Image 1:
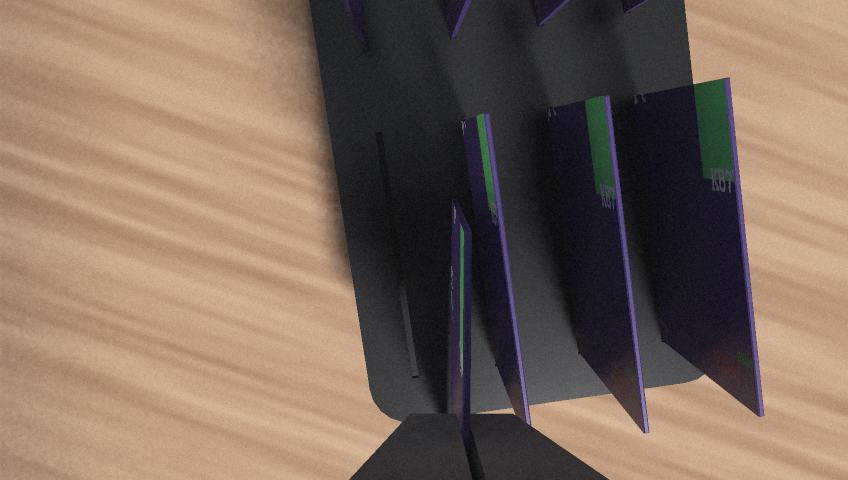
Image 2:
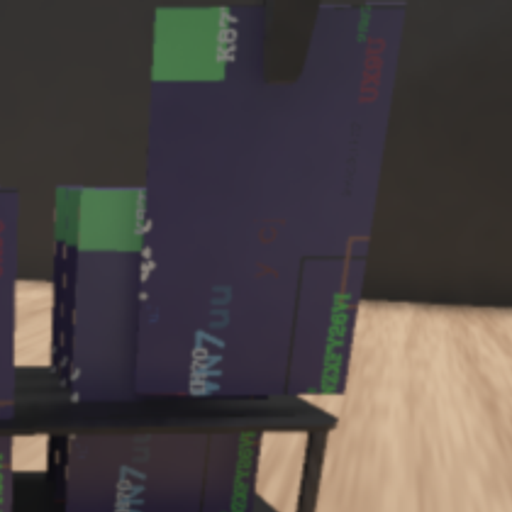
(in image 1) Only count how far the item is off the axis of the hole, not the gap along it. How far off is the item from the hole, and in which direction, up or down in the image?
14.1 mm down

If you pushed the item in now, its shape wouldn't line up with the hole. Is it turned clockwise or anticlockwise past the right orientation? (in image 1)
It's turned clockwise past it.

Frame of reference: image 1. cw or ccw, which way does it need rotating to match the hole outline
ccw

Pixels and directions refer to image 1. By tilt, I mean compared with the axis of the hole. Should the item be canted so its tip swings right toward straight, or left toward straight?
Left

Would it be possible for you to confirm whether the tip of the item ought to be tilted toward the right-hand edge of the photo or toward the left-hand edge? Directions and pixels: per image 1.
It ought to be tilted toward the left-hand edge.

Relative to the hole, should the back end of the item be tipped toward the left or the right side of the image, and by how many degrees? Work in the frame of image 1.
Toward the right side, 2 degrees

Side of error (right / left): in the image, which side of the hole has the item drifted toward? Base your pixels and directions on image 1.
Right
